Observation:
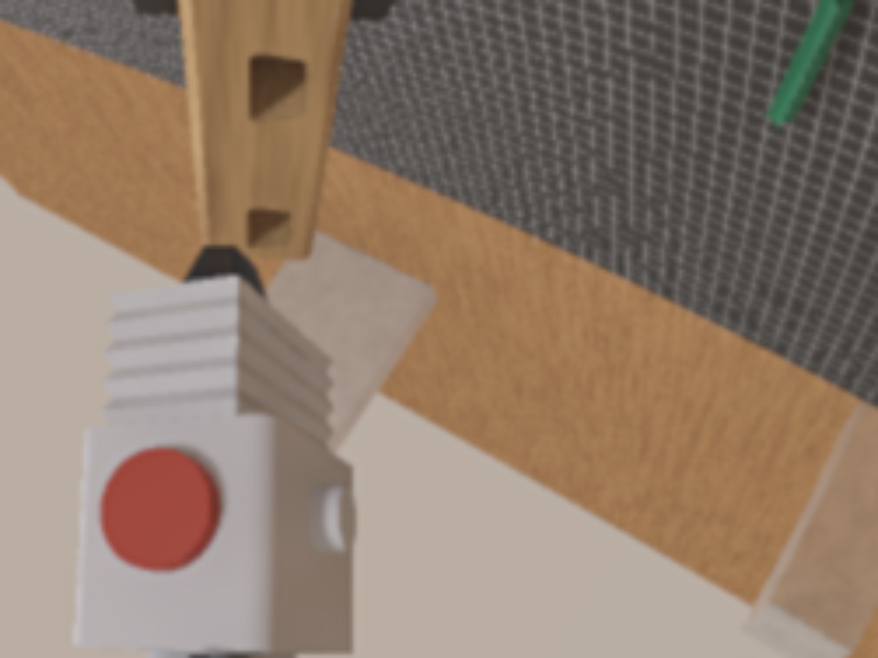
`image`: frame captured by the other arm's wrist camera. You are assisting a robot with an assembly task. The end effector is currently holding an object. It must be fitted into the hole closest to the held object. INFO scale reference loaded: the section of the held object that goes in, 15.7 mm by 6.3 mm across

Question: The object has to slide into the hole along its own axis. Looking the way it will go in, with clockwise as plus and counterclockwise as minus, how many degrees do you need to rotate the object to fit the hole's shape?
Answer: +23°
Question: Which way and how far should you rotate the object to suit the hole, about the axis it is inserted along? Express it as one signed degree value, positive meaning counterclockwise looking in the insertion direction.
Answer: -23°
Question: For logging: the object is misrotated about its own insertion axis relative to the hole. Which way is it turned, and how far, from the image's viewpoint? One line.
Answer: counterclockwise 23 degrees
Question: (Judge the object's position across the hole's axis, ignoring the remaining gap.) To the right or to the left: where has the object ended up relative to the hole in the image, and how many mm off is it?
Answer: To the left, 6.0 mm
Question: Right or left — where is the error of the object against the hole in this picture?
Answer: Left
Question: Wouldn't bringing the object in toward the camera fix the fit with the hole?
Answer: Yes
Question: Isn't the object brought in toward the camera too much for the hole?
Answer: No
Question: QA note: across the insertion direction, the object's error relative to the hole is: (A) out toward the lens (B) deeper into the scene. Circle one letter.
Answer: B
